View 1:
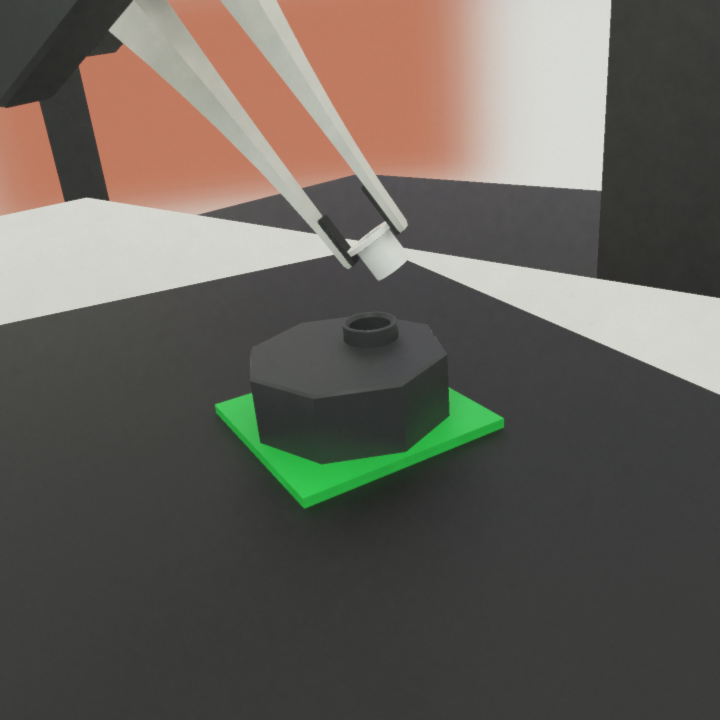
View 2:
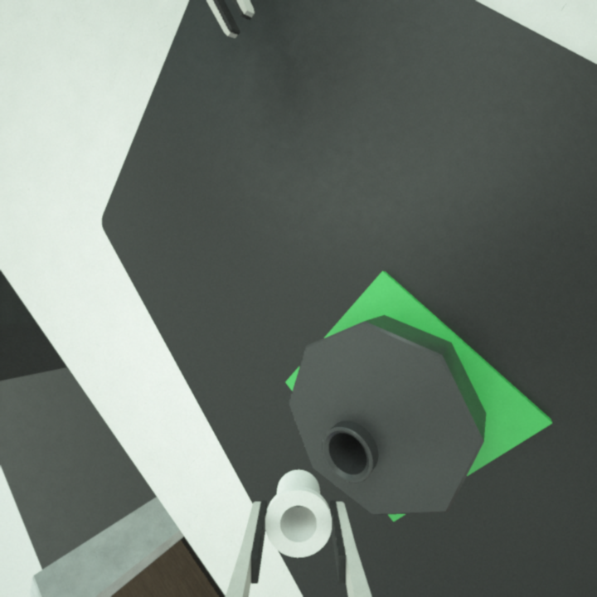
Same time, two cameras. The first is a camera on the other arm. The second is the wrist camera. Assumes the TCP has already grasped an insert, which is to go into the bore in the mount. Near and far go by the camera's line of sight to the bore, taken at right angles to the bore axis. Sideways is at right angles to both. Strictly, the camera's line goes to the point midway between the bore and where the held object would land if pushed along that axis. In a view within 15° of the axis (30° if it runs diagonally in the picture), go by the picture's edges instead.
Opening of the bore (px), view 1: (369, 321)
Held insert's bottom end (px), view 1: (393, 268)
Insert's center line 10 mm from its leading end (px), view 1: (378, 248)
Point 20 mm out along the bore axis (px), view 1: (365, 274)
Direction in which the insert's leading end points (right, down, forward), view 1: [0.61, 0.76, 0.21]
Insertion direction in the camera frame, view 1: [0.09, 0.91, 0.40]
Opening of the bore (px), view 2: (345, 455)
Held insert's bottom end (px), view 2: (298, 491)
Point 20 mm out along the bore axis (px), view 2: (322, 482)
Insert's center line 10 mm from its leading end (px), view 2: (298, 509)
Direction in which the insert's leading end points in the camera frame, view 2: [0.00, 0.00, 1.00]
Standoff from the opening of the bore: 20.5 mm
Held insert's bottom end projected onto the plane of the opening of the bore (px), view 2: (324, 463)
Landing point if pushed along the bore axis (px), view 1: (396, 316)

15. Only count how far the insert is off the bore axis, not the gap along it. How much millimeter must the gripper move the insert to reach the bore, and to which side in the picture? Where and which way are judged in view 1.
11.3 mm to the left

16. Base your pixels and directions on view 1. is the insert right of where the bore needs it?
yes

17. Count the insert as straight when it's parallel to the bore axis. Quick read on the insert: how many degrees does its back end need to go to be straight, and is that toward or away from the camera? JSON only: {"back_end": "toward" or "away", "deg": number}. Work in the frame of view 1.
{"back_end": "toward", "deg": 7.6}

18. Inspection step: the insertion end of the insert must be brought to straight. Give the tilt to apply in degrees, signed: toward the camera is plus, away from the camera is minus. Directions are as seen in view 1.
-7.6°

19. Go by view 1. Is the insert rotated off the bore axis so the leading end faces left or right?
Right

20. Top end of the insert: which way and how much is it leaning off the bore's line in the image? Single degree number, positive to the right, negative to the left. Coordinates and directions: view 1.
-32.6°

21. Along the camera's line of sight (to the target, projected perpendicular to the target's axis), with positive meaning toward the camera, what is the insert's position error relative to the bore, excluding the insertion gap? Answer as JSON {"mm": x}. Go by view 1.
{"mm": -3.4}
